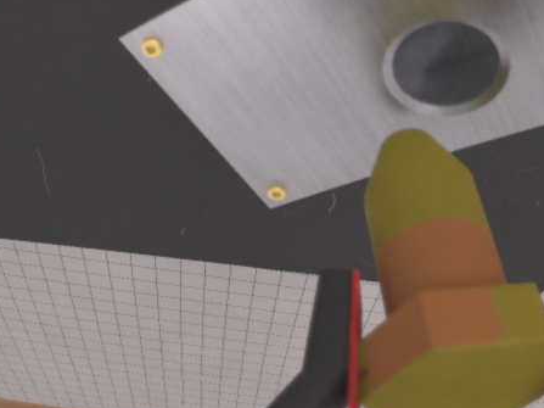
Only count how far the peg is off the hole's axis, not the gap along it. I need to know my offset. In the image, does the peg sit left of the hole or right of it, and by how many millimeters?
Left of it, 9.9 mm
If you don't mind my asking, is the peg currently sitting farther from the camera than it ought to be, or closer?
farther
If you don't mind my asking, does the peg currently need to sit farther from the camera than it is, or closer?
closer
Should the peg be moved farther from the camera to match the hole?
No
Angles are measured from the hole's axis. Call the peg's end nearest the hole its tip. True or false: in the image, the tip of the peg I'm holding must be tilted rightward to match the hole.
True
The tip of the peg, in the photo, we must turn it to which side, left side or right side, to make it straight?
right
